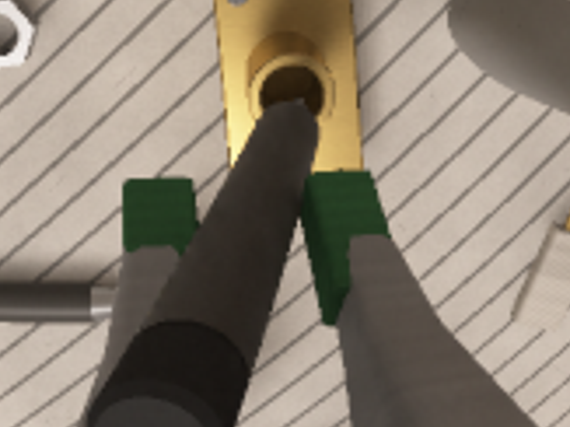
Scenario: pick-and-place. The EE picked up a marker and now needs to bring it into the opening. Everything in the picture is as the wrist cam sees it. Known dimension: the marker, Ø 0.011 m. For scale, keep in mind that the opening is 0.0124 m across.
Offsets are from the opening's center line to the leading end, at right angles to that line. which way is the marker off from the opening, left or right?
right
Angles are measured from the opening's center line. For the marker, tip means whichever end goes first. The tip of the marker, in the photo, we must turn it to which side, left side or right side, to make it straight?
left
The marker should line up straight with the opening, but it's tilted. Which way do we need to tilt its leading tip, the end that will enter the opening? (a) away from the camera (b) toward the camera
b
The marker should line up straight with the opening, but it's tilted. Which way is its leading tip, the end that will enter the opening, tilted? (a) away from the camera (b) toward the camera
a
